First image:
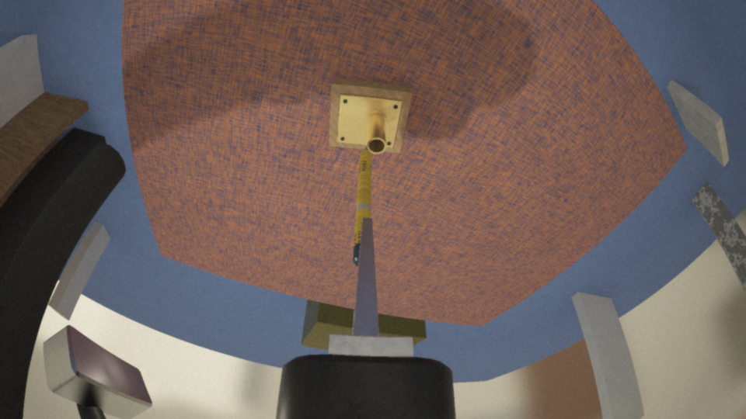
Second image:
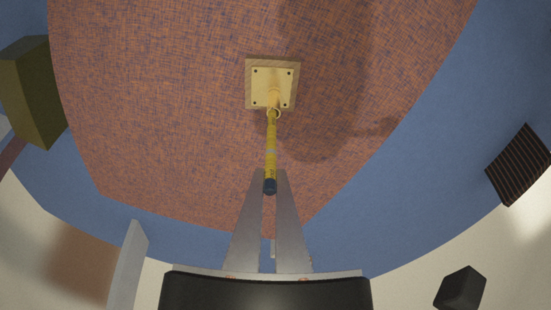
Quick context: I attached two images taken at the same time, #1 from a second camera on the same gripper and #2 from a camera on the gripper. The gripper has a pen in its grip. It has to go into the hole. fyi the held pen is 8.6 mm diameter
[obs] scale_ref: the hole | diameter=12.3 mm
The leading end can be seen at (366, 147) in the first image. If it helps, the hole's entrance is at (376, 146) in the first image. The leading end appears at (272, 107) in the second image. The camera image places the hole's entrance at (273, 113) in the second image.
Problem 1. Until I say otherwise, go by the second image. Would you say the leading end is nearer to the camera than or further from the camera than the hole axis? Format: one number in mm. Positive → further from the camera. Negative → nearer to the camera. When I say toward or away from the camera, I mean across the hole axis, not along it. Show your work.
The second image: leading end at (272, 107), hole at (273, 113)
The first image: leading end at (366, 147), hole at (376, 146)
Let g be the gap along the axis, d the offset away from the second image's camera, and s the offset to the right in the second image
s ≈ -1.5 mm
In the second image it looks -6.6 mm out along the axis: 0.55 g + 0.83 d = -6.6
In the first image it looks -8.1 mm across the axis (right is positive): 1.0 d + 0.09 s = -8.1
Solving: g = 0.0 mm, d = -8.0 mm
Answer: -8.0

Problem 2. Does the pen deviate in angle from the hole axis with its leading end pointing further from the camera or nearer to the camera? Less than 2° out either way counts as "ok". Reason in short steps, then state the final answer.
Leading end at (272, 107)
50 mm back along its center line: (271, 137)
If it were straight, that would be at (271, 137)
The difference has a component of 0.0 px nearer to the camera
At about 0.89 px/mm, that's 0.0 / 0.89 = 0.0 mm
Its tail end leans asin(0.0 / 50) = 0° that way
Answer: ok

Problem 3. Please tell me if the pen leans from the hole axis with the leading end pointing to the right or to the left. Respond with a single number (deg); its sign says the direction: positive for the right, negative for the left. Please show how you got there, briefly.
Leading end at (272, 107)
50 mm back along its center line: (271, 137)
If it were straight, that would be at (271, 137)
The difference has a component of 0.0 px to the left
At about 1.16 px/mm, that's 0.0 / 1.16 = 0.0 mm
Its tail end leans asin(0.0 / 50) = 0° that way
Answer: 0

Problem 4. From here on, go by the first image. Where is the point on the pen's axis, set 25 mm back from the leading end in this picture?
(365, 165)

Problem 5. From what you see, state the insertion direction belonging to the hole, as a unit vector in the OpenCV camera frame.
[0.02, -0.71, 0.70]

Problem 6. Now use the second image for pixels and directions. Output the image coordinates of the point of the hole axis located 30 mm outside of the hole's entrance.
(273, 130)

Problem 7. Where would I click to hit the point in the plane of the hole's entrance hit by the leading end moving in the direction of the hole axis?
(272, 107)

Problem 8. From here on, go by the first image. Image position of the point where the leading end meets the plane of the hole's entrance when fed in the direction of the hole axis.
(366, 146)
